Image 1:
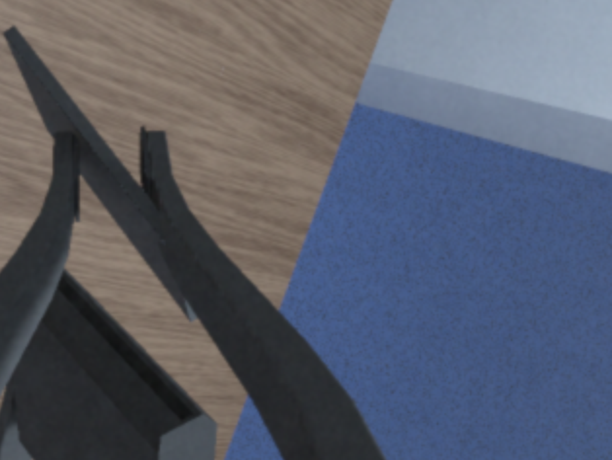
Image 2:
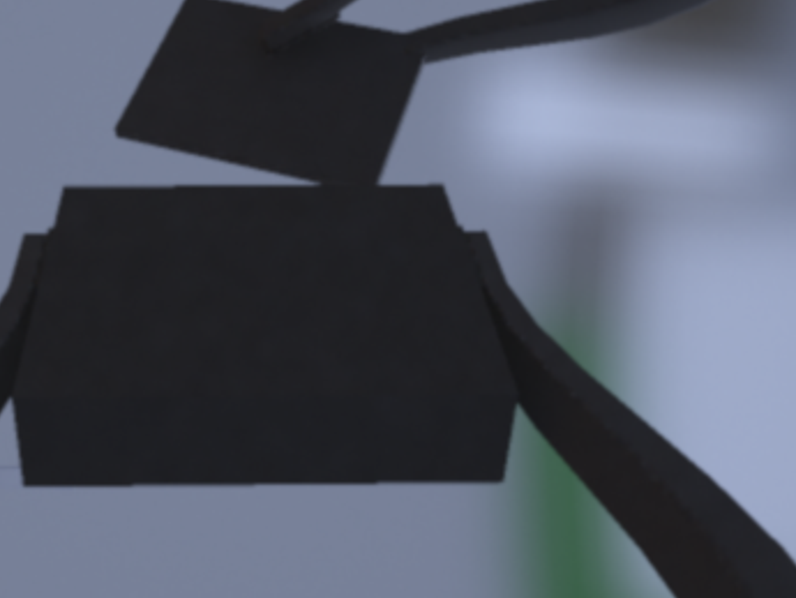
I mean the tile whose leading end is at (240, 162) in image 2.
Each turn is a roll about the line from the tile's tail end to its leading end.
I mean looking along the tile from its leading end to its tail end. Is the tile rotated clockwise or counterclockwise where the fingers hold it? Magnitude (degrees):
32.4° clockwise
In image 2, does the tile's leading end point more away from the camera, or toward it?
toward
